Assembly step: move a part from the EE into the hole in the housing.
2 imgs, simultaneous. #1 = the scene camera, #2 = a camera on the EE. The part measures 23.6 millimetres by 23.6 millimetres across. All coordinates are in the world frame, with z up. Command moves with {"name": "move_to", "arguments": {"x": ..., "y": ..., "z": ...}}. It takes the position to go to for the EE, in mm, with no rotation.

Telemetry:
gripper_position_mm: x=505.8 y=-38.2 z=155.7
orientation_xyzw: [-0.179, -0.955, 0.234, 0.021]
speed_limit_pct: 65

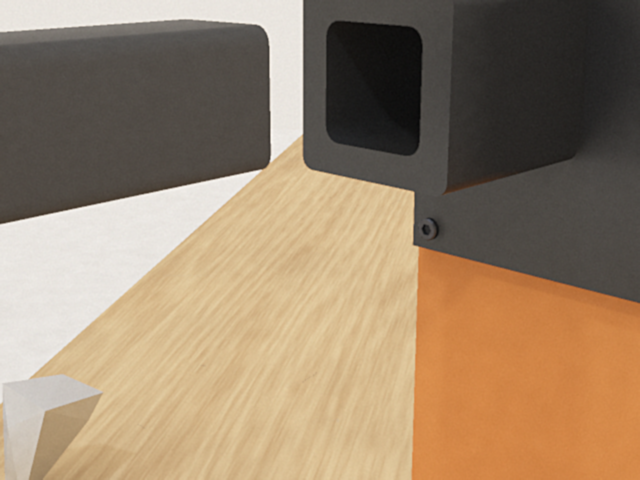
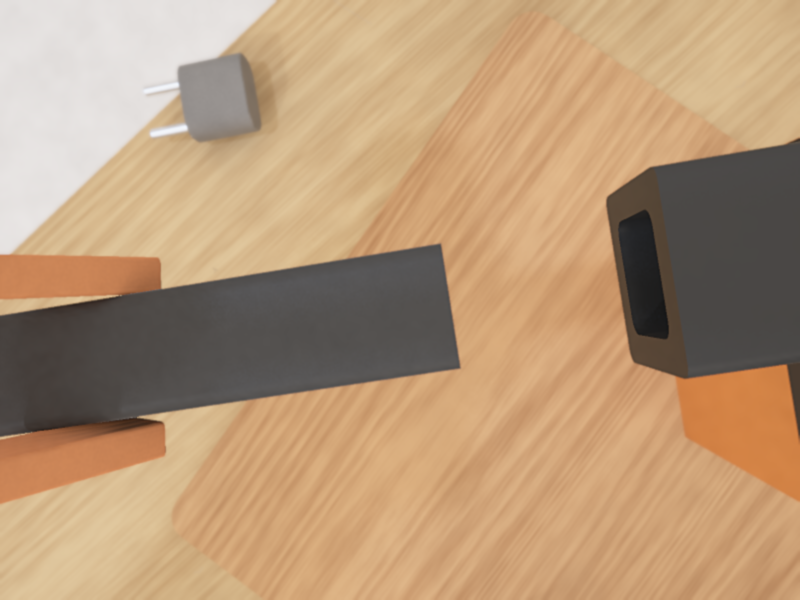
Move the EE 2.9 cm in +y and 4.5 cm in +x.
{"name": "move_to", "arguments": {"x": 550.8, "y": -9.2, "z": 155.7}}
